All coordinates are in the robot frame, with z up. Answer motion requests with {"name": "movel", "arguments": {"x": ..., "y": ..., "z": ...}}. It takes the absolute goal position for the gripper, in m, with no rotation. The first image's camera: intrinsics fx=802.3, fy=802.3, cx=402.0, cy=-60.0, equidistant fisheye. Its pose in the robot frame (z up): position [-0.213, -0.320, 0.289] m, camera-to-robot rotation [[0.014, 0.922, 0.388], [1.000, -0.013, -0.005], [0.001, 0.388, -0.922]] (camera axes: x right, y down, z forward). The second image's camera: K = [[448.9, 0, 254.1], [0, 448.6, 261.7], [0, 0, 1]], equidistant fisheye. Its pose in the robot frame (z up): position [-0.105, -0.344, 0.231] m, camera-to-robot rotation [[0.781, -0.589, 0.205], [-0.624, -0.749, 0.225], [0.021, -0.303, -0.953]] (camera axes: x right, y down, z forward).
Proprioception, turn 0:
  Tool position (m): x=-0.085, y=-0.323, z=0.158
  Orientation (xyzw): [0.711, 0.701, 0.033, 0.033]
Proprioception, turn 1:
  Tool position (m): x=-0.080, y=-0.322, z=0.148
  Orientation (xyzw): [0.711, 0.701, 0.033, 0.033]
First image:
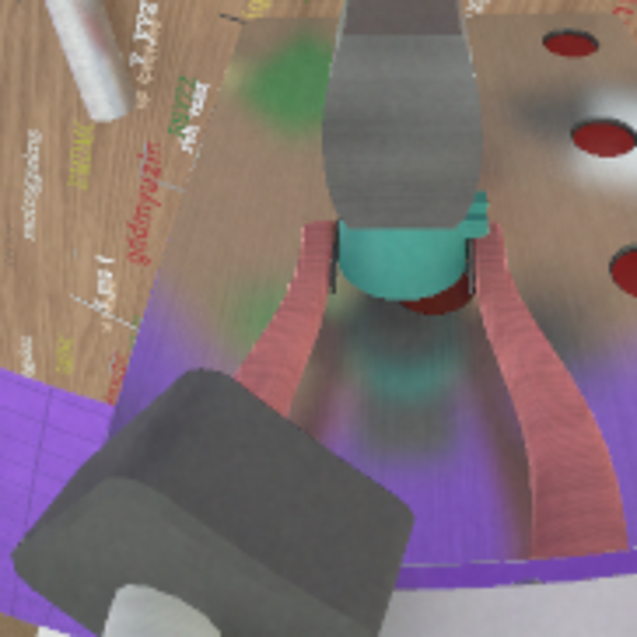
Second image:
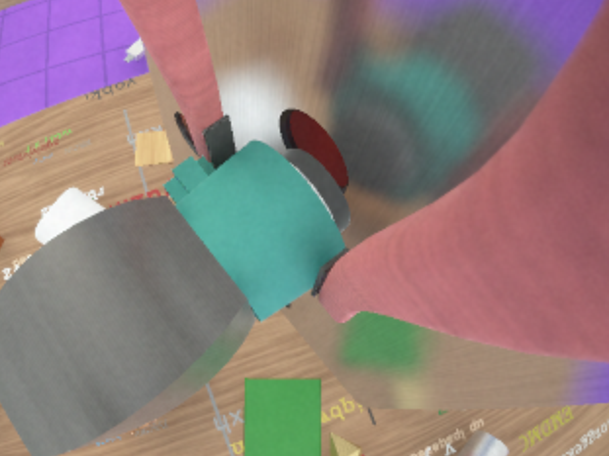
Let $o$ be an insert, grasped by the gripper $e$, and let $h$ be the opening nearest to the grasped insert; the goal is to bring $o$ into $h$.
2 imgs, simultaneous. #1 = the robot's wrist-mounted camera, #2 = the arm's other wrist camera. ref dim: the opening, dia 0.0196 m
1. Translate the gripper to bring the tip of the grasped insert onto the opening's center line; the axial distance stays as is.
{"name": "movel", "arguments": {"x": -0.080, "y": -0.314, "z": 0.145}}
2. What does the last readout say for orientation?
[0.711, 0.701, 0.033, 0.033]
